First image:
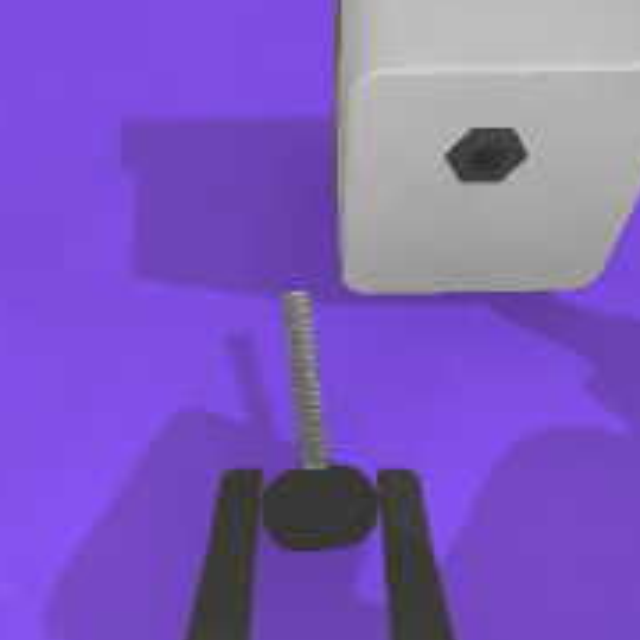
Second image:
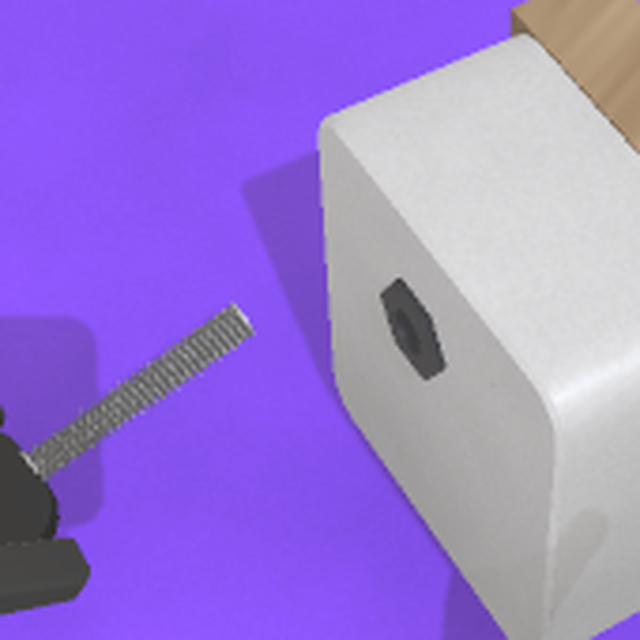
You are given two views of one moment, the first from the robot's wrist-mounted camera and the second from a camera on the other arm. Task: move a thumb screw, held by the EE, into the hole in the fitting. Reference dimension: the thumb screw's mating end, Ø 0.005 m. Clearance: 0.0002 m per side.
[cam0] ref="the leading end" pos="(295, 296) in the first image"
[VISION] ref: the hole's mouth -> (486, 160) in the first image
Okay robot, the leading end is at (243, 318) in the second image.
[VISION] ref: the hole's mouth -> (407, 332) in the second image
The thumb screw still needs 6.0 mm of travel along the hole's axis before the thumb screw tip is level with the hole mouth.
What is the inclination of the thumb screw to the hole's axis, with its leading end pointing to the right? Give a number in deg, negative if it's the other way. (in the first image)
-4

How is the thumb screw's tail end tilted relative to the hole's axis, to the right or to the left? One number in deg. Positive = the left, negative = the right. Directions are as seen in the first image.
-4

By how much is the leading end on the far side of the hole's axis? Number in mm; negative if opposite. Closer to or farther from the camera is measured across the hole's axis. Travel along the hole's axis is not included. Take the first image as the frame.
+22.4

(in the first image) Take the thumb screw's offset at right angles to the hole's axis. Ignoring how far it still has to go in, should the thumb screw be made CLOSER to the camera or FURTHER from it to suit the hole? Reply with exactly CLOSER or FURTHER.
CLOSER

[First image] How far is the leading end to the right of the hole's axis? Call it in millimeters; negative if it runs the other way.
-31.1

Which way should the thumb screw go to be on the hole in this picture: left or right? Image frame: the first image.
right

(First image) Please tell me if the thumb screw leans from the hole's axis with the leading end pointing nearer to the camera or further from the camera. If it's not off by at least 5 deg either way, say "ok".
nearer

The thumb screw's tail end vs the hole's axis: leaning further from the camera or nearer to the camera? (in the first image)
further
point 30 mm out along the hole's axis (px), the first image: (506, 339)
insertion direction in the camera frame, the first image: [-0.02, -0.94, 0.35]
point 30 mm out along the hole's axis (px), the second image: (145, 457)
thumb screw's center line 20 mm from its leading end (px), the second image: (105, 417)
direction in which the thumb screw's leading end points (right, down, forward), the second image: [0.78, -0.58, 0.24]
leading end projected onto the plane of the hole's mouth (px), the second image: (288, 297)
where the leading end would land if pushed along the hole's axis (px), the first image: (295, 266)
